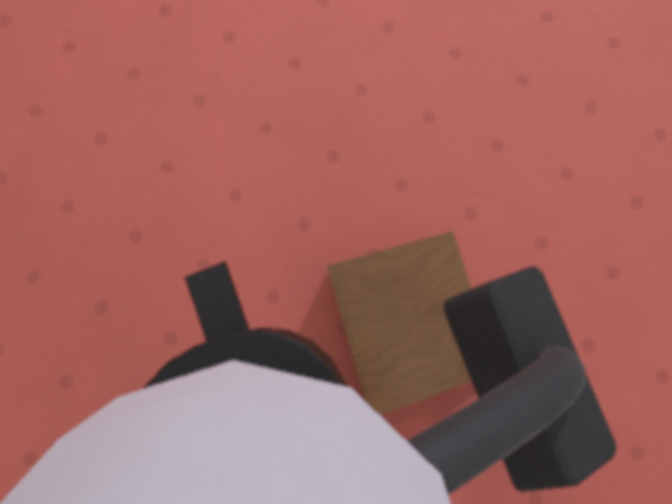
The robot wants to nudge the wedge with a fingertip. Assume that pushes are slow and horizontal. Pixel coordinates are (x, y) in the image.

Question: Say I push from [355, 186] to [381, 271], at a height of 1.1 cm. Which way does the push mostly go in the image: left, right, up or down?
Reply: down

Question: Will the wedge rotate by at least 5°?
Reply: No
